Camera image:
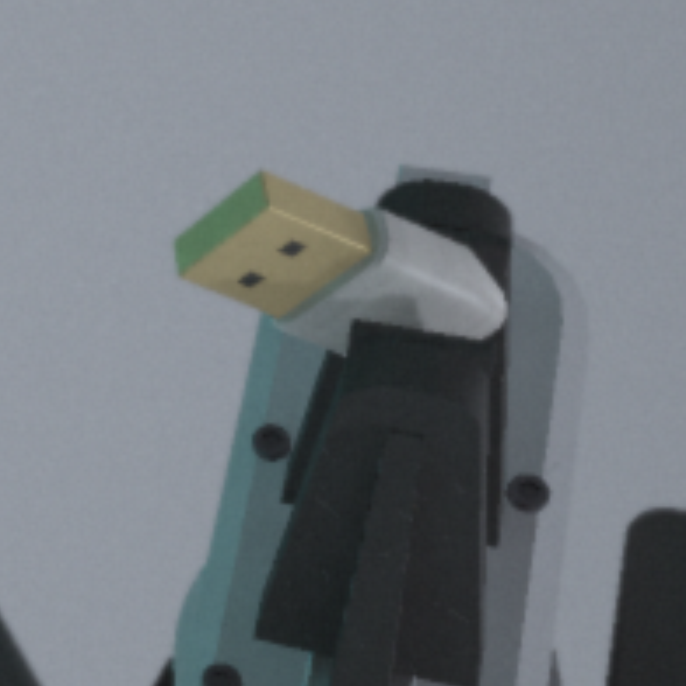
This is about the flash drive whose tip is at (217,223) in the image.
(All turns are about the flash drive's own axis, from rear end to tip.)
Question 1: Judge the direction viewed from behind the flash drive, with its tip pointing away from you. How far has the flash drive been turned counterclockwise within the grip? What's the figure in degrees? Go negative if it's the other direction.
-17

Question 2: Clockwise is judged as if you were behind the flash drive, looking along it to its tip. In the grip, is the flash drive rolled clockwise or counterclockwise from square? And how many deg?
17° clockwise
